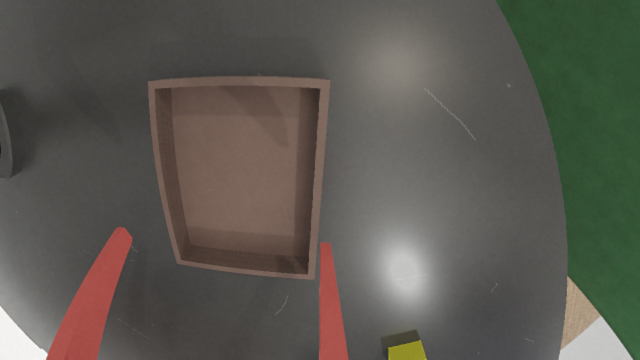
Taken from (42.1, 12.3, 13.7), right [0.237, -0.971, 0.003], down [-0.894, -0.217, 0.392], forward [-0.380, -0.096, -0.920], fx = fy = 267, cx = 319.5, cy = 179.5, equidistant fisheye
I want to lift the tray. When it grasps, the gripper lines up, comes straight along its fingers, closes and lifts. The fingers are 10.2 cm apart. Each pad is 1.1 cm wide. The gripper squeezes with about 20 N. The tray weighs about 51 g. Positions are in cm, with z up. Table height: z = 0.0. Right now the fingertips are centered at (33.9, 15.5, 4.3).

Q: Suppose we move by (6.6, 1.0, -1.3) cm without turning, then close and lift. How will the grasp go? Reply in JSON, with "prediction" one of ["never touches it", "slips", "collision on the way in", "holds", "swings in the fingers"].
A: {"prediction": "never touches it"}

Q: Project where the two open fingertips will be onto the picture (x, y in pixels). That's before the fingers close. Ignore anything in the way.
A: (121, 102) and (334, 90)

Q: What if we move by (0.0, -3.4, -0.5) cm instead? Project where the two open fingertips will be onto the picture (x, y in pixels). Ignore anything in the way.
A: (186, 245) and (389, 253)

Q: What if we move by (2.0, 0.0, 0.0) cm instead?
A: (123, 199) and (332, 209)

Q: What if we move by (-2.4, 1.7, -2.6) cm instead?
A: (134, 232) and (280, 246)
